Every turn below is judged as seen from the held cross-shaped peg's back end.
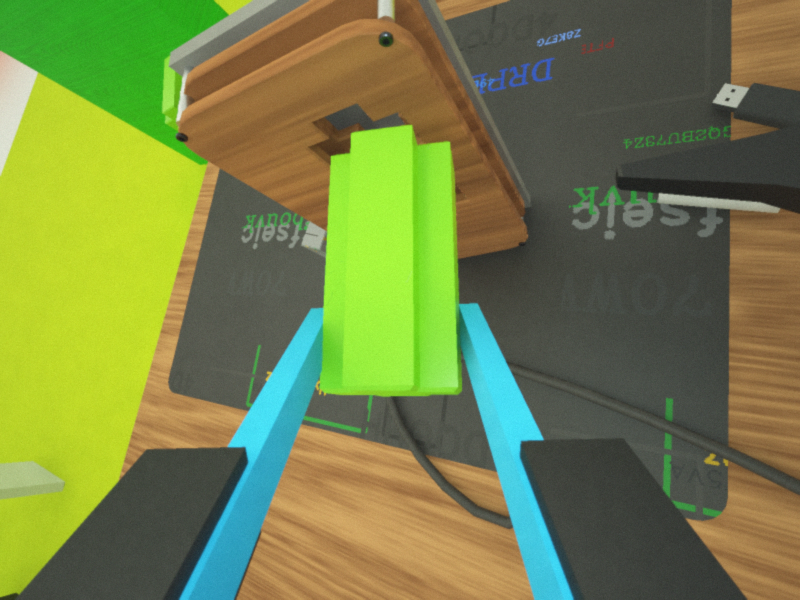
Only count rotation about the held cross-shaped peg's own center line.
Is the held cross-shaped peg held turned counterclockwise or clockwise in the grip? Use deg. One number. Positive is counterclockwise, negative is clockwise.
9.8
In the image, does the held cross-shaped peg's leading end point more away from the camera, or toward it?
away
